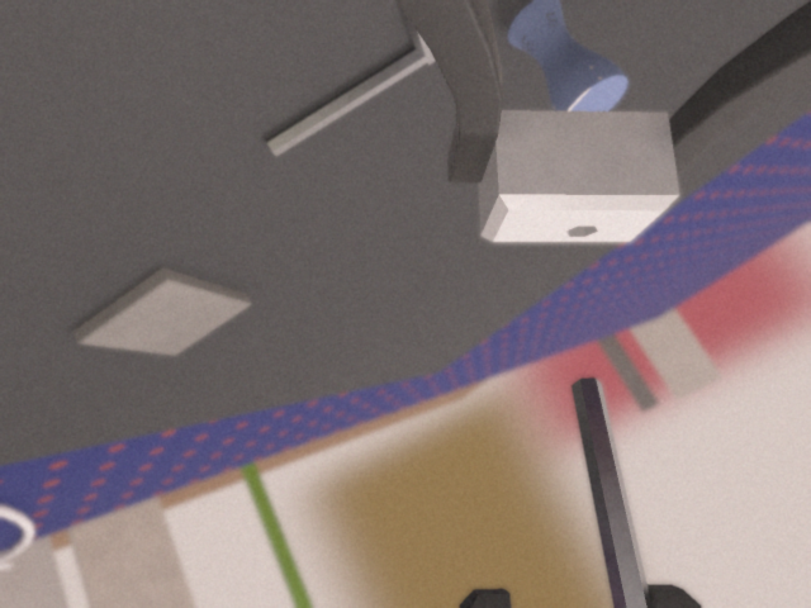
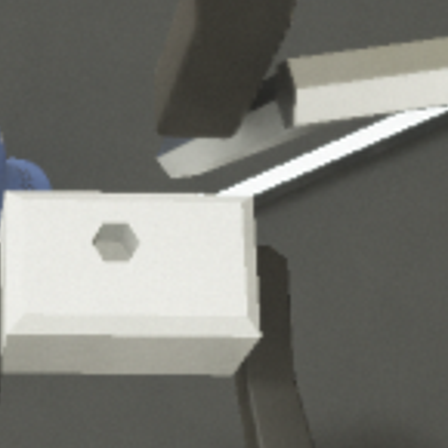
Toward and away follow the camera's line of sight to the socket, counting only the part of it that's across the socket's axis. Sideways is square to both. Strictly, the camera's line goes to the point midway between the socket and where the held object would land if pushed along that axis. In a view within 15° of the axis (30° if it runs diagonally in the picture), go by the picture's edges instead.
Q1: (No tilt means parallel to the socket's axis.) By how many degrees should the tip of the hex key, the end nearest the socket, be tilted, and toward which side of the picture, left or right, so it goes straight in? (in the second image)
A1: 8° to the right
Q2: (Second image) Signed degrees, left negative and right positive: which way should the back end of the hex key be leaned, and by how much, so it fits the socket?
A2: -8°
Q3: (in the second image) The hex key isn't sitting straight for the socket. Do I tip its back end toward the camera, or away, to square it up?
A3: Away
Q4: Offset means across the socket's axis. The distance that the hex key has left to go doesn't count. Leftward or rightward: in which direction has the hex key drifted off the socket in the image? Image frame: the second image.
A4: Rightward
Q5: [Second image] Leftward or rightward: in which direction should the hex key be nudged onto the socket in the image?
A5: Leftward
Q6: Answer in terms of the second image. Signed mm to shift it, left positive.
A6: 3.1 mm
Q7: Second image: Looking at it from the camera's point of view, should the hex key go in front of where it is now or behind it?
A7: behind
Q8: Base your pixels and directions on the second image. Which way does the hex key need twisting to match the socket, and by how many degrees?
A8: Clockwise, 9°
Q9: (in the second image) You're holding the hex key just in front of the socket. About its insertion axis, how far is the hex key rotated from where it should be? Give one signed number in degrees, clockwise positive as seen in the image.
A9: -9°
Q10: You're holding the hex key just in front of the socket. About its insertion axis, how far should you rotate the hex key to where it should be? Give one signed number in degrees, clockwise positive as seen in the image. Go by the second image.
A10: +9°
